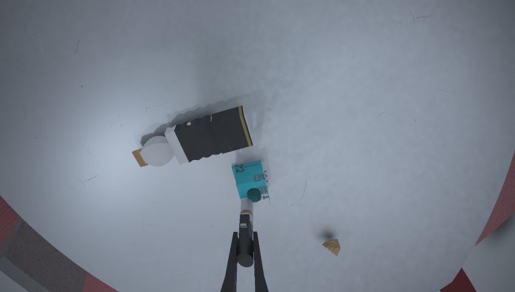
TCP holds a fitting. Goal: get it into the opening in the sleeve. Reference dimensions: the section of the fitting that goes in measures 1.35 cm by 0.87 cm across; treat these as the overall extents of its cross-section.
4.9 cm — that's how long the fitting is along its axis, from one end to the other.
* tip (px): (247, 204)
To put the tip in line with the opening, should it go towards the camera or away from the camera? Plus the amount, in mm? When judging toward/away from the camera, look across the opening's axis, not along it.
towards, 5 mm
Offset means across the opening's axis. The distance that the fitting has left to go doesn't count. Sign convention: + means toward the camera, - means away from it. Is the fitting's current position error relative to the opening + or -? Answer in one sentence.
The error is -.
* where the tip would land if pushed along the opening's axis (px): (246, 201)
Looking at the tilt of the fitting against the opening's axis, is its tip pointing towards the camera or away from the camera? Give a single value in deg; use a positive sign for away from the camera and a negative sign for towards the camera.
0
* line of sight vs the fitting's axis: 47 degrees
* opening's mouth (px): (254, 195)
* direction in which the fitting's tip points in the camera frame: [0.00, -0.54, 0.84]
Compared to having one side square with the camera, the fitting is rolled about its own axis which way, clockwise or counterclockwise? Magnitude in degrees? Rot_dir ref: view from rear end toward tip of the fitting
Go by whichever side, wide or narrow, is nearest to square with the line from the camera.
counterclockwise, 11 degrees
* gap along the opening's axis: 4 mm
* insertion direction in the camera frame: [-0.12, -0.53, 0.84]
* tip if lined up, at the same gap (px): (254, 198)
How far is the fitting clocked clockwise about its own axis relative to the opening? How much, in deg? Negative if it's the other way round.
+2
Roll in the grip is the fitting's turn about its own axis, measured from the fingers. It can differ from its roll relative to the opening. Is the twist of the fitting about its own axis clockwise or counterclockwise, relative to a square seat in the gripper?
counterclockwise
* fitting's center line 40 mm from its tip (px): (245, 248)
